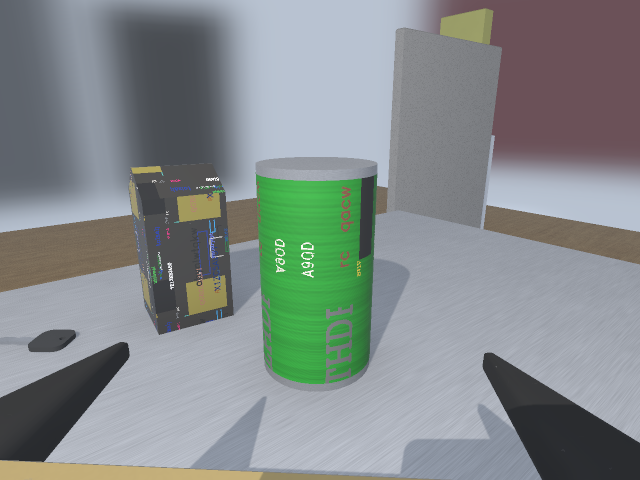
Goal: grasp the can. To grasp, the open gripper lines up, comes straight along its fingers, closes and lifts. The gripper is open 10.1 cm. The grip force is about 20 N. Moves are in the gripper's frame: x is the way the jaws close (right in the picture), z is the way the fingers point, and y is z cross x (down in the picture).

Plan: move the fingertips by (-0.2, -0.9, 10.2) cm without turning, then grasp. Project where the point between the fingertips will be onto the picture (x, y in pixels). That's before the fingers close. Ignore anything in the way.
(317, 228)

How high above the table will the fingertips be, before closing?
9.0 cm

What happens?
It slips out as the fingers close.

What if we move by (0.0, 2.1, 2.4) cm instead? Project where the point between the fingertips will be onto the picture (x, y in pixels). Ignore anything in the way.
(309, 368)

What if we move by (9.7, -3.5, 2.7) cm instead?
(618, 216)

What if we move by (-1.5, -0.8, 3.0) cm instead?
(266, 284)
